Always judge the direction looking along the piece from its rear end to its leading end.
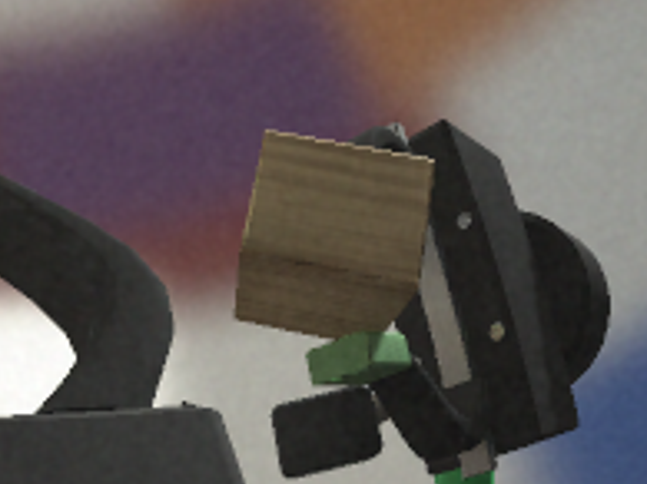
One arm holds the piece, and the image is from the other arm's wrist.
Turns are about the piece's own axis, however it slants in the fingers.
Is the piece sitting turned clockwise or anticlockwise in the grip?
anticlockwise
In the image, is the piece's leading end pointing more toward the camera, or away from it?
toward
